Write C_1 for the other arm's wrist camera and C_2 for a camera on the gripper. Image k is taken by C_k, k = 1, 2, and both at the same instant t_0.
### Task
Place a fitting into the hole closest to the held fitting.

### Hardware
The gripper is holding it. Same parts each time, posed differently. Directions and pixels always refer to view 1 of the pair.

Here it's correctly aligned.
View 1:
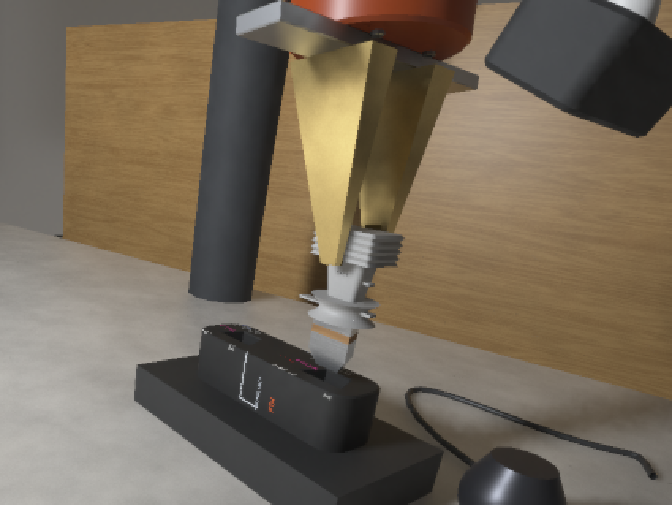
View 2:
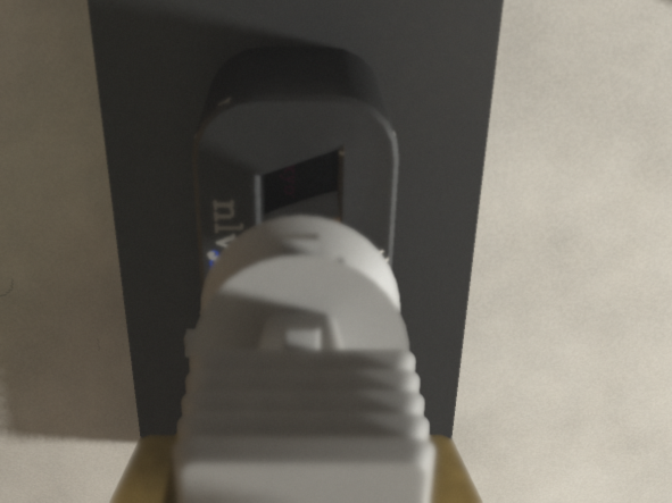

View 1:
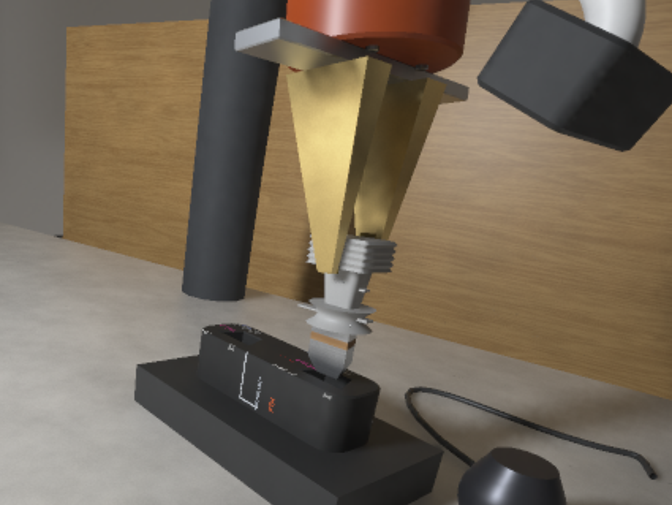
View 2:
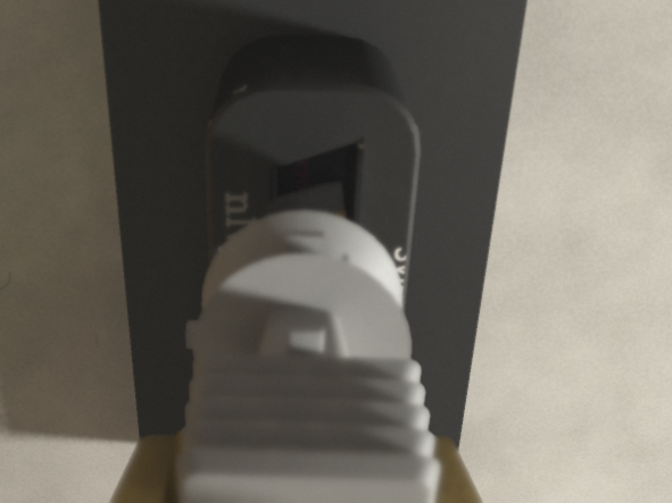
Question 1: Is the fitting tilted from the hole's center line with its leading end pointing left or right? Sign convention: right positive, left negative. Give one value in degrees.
2.2

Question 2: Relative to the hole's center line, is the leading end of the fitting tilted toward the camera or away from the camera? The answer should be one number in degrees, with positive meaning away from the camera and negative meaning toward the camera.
-2.1

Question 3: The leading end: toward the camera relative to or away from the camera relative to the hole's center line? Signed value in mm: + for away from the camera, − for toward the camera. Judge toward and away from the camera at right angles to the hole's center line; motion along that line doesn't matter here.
2.2

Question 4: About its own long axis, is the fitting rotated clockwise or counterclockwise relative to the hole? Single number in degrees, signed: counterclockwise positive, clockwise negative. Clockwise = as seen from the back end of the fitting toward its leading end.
-0.5

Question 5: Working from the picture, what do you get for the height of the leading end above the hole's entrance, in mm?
0.5 mm

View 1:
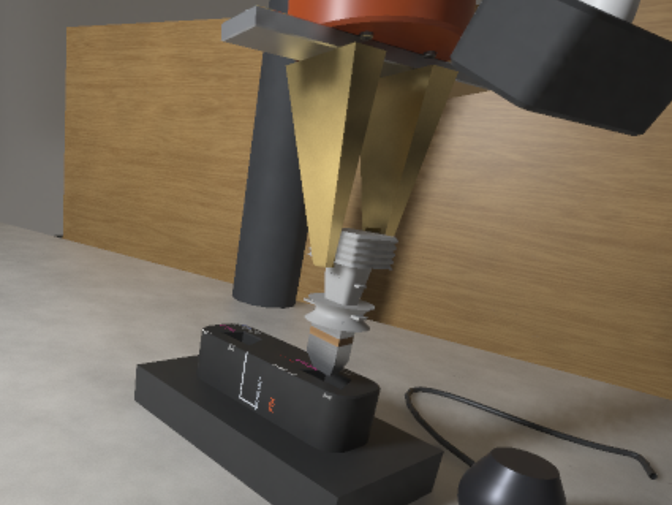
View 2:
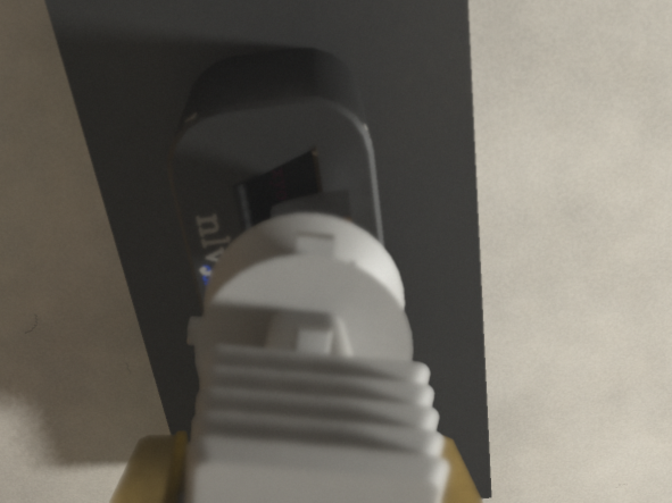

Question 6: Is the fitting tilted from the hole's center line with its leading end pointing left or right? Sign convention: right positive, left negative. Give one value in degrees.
0.4

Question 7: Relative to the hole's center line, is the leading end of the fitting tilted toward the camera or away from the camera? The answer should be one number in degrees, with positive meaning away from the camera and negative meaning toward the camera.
-1.7

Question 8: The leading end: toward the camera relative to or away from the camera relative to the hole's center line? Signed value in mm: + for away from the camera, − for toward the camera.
-3.7

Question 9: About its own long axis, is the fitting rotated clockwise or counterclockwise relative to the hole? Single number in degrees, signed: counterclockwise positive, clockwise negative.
-13.8

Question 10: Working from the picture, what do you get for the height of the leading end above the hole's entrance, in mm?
3.5 mm

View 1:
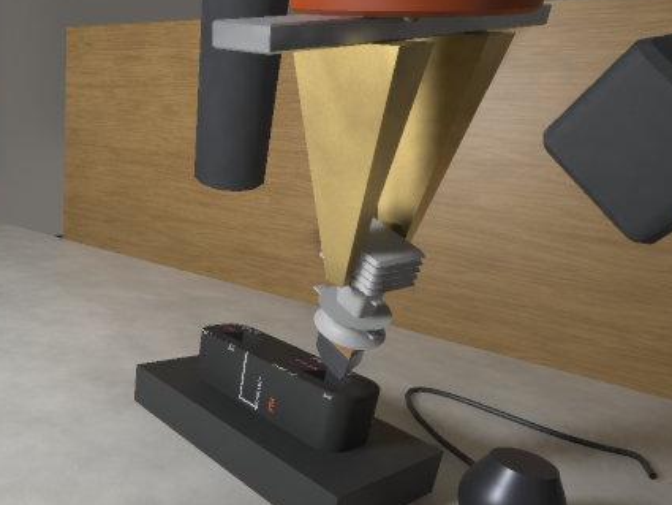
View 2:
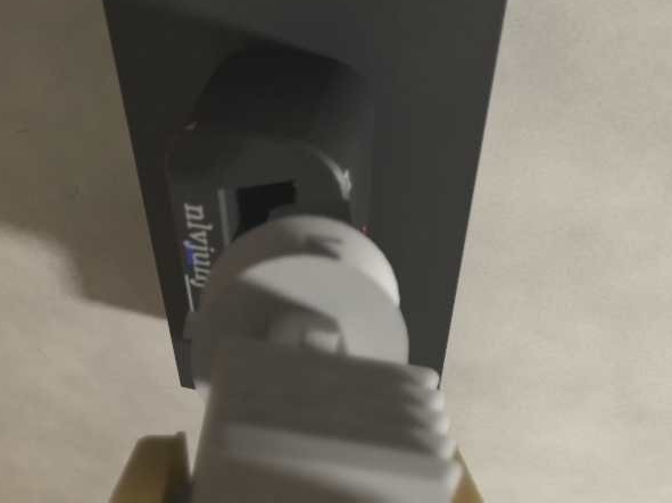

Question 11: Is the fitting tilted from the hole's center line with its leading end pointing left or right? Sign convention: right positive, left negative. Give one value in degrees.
-3.0

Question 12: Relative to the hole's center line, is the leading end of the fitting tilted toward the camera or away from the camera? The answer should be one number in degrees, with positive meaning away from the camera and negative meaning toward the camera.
20.0

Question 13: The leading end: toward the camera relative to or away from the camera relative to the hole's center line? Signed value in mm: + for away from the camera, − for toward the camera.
-14.1

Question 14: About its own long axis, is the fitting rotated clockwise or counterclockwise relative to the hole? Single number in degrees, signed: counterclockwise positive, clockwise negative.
-11.2

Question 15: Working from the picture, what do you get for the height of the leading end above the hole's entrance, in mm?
9.0 mm
